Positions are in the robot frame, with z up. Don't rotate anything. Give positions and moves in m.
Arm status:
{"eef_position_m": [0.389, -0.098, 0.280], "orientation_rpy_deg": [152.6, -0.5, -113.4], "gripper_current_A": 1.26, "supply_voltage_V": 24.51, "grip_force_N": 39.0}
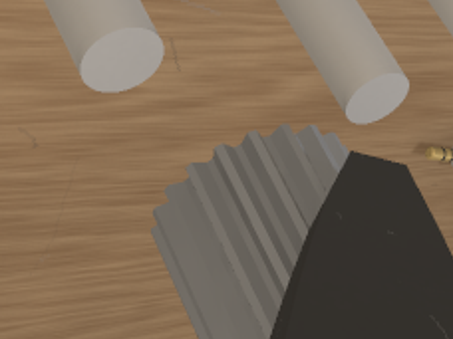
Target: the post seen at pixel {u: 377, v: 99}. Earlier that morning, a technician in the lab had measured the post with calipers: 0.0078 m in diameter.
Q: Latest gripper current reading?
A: 1.26 A
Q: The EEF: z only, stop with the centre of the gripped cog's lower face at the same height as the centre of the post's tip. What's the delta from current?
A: [0.000, 0.000, -0.001]
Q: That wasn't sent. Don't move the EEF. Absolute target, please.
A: [0.389, -0.098, 0.280]
